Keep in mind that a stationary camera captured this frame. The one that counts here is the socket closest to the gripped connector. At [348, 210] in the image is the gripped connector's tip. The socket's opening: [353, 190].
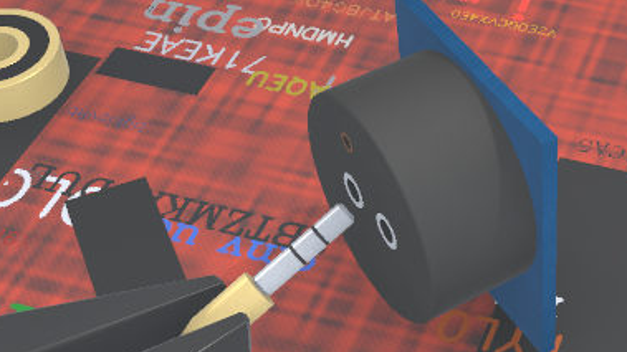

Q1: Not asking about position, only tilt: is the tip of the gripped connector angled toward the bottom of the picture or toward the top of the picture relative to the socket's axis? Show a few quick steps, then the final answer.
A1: Tip at [348, 210]
30 mm back along its center line: [259, 288]
If it were straight, that would be at [241, 259]
The difference has a component of 34.3 px toward the bottom of the picture
At about 3.95 px/mm, that's 34.3 / 3.95 = 8.7 mm
Its back end leans asin(8.7 / 30) = 17° that way, so its tip points toward the top of the picture
Answer: Up
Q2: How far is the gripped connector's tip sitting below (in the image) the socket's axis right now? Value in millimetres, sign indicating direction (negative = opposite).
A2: 4.3
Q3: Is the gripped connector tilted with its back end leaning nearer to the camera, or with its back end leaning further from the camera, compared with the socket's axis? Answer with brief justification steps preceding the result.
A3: If it were straight, the gripped connector would be seen about 74° from end-on
It's seen about 93° from end-on
Its back end leans 93 - 74 = 19° further from the camera, so its tip points nearer to the camera
Answer: Further
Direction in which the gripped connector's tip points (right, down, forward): [0.74, -0.66, 0.09]
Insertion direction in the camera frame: [0.82, -0.39, 0.43]
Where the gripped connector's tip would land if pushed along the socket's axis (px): [364, 203]
